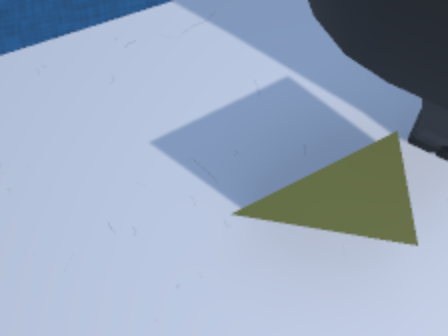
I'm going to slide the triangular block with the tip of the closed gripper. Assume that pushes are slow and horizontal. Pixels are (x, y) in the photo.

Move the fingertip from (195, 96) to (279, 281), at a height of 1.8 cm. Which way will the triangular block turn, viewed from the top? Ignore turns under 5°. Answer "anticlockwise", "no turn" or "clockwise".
anticlockwise
